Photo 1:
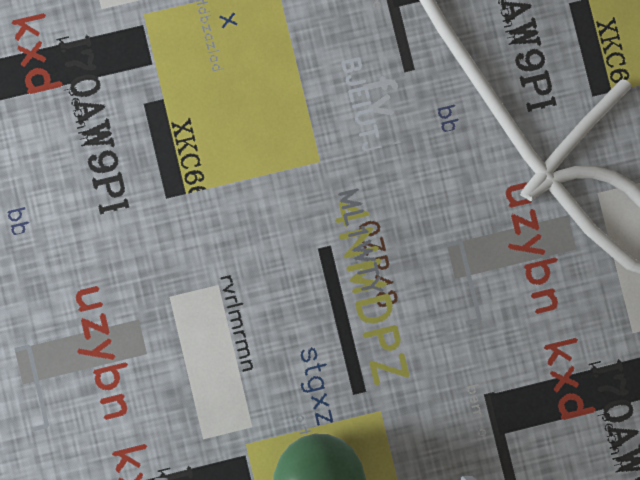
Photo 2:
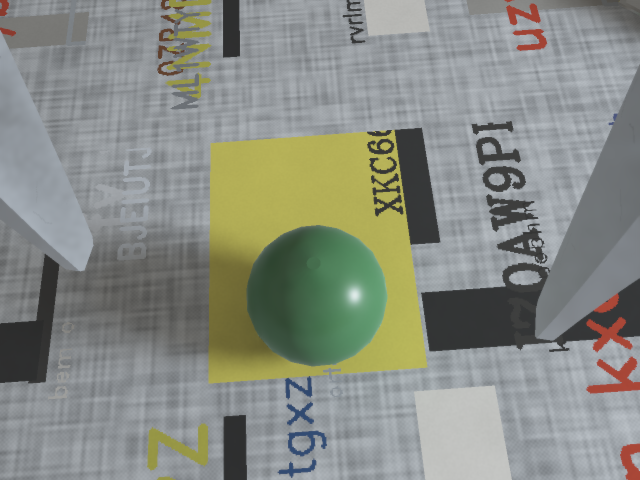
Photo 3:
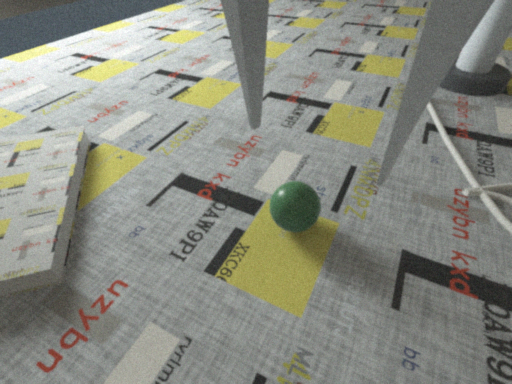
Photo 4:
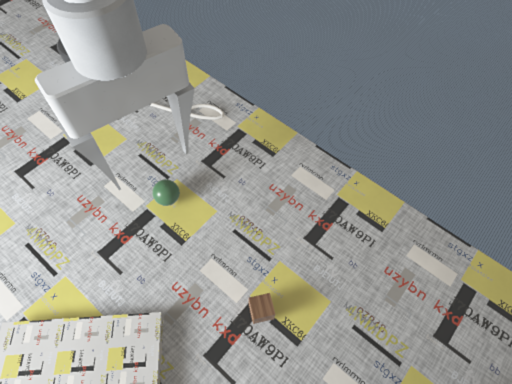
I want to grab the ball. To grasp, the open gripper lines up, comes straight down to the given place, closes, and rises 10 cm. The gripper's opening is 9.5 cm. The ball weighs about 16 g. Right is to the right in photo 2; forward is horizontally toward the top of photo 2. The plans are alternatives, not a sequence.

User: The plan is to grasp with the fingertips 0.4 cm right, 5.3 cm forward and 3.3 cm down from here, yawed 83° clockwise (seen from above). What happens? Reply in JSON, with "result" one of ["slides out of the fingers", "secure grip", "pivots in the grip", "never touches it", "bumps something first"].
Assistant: {"result": "bumps something first"}

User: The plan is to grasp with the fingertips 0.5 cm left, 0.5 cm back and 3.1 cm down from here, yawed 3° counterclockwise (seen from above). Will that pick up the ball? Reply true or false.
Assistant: false

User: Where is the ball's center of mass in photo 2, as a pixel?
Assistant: [316, 295]

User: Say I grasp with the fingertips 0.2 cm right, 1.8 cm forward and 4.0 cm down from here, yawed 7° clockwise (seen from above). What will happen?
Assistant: It's held firmly, and lifts cleanly.

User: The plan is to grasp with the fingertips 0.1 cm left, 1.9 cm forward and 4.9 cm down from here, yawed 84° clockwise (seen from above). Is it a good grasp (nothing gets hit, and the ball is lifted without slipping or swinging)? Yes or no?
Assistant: Yes

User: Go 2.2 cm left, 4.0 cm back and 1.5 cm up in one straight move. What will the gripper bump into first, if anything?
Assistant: Nothing
